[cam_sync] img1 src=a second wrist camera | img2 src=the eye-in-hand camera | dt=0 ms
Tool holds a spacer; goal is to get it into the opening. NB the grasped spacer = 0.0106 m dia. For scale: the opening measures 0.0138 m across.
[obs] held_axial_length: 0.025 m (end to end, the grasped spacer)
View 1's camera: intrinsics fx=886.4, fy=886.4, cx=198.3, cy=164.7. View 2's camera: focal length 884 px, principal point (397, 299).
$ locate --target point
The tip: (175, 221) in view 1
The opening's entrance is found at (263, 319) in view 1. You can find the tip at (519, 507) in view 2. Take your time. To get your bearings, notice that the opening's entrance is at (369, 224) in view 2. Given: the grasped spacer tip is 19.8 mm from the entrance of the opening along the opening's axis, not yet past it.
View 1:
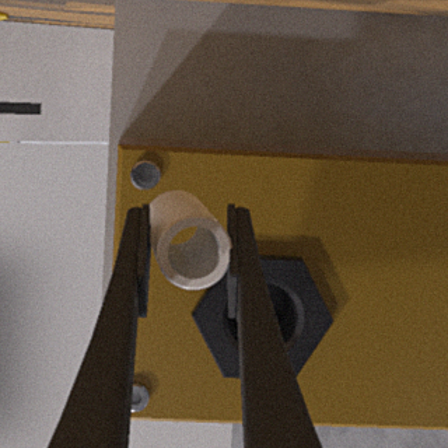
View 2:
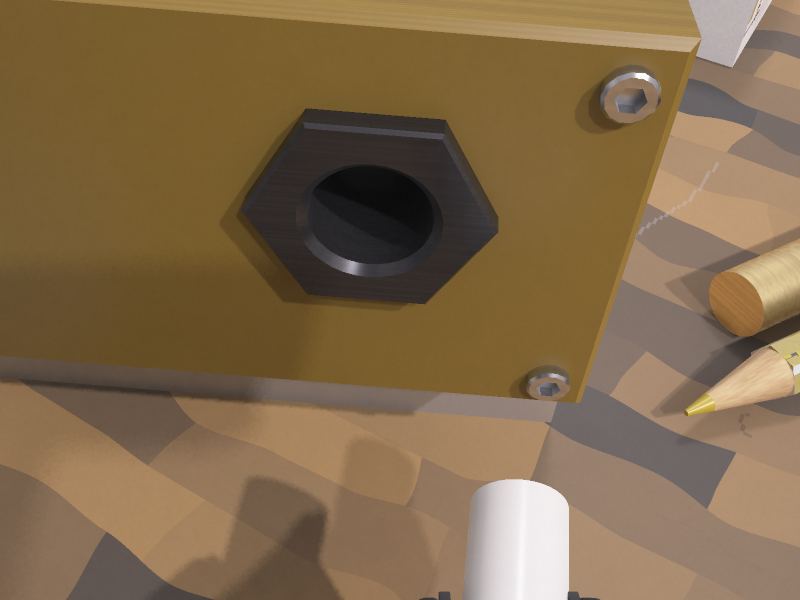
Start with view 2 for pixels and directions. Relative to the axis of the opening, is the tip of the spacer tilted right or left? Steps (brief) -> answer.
Tip at (519, 507)
10 mm back along its center line: (515, 593)
If it were straight, that would be at (522, 594)
The difference has a component of 7.3 px left
At about 9.98 px/mm, that's 7.3 / 9.98 = 0.7 mm
Its rear end leans asin(0.7 / 10) = 4° that way, so its tip points right
=> Right
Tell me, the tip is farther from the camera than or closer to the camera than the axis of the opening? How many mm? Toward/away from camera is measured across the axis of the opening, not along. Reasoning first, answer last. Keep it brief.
View 2: tip at (519, 507), opening at (369, 224)
View 1: tip at (175, 221), opening at (263, 319)
Let g be the gap along the axis, d the offset away from view 2's camera, and s the offset to the right in view 2
s ≈ 17.0 mm
In view 2 it looks 28.4 mm out along the axis: 0.66 g + 0.75 d - 0.1 s = 28.4
In view 1 it looks -20.5 mm out along the axis: 0.3 g - 0.87 d - 0.39 s = -20.5
Solving: g = 19.8 mm, d = 22.8 mm
=> 22.8 mm farther
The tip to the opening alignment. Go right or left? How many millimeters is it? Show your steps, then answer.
Tip at (519, 507), opening at (369, 224)
Gap along the axis ≈ 19.8 mm
Pushed straight in, it lands at (513, 367)
Its miss has a component of 147.2 px right
Scale that way ≈ 8.66 px/mm
Offset = 147.2 / 8.66 = 17.0 mm
=> 17.0 mm left
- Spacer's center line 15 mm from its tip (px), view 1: (186, 239)
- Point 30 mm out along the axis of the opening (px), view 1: (288, 372)
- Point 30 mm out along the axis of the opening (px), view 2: (340, 459)
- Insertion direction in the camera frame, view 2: [0.06, -0.71, 0.70]
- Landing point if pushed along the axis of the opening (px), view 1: (172, 204)
